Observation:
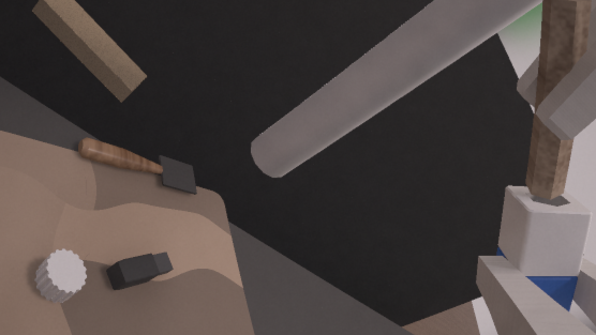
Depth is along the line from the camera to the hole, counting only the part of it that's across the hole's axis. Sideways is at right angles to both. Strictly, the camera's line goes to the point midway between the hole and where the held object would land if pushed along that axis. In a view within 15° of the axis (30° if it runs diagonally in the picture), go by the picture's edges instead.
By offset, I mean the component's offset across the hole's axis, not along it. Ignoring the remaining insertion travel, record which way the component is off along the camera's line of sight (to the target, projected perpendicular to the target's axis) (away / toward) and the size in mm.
Away, 3 mm
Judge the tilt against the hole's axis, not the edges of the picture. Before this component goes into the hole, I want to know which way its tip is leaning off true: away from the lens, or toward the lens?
Away from the lens
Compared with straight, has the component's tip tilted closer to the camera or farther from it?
Farther from the camera.
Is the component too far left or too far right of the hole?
left
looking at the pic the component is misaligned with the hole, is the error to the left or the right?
to the left
